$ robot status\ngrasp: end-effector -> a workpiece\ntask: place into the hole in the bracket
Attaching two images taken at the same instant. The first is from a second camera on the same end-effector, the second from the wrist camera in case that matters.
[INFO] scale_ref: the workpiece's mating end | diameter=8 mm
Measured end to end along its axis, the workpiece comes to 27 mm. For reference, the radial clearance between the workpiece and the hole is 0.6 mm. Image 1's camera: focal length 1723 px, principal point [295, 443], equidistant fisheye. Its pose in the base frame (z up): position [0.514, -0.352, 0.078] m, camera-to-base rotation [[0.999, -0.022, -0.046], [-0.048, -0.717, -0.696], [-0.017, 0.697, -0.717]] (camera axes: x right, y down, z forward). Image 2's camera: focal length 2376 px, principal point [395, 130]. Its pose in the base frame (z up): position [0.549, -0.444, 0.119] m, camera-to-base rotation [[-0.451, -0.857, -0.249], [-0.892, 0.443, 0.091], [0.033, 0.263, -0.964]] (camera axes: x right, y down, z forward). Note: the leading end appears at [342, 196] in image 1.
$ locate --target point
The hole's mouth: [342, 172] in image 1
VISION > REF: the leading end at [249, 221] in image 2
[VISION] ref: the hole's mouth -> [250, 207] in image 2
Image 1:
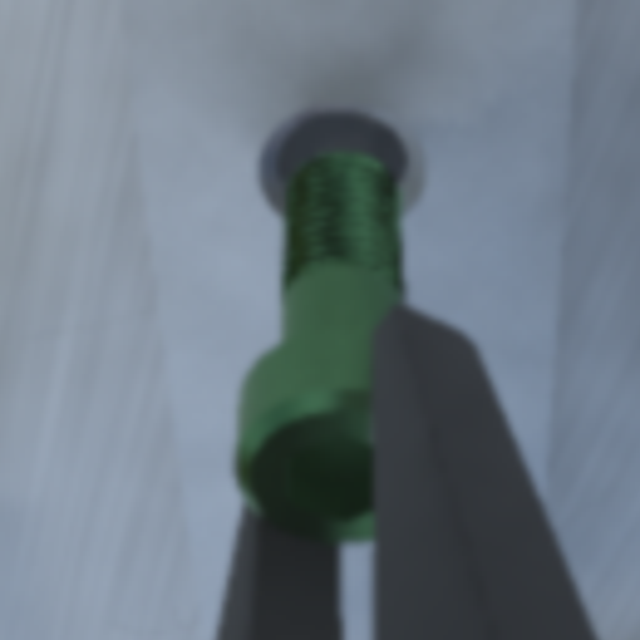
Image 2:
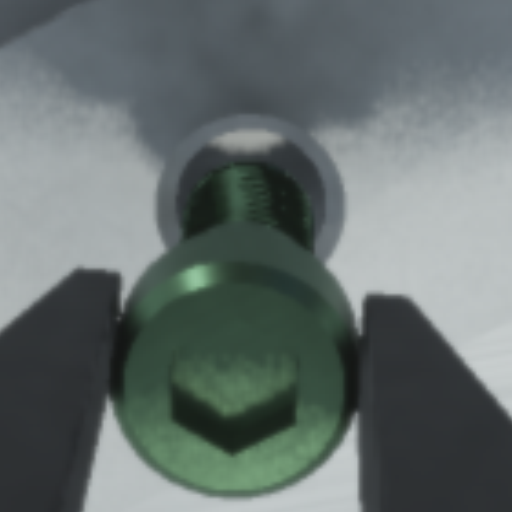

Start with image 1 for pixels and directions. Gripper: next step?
It's lined up and straight, so slide it straight in.
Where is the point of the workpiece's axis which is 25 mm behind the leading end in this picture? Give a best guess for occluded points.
[343, 455]
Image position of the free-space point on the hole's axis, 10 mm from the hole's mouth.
[343, 262]
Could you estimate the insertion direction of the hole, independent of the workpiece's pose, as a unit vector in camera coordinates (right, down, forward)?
[0.02, -0.70, 0.72]
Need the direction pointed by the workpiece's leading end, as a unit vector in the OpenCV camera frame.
[0.02, -0.70, 0.72]
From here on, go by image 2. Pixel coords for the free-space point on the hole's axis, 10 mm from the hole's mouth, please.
[245, 259]
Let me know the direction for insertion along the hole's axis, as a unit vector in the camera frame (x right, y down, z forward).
[-0.03, -0.26, 0.96]
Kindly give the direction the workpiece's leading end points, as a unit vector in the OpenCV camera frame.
[-0.03, -0.26, 0.96]
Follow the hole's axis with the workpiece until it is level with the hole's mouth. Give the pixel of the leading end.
[250, 207]
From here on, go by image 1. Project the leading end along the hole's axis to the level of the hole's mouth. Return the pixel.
[342, 172]
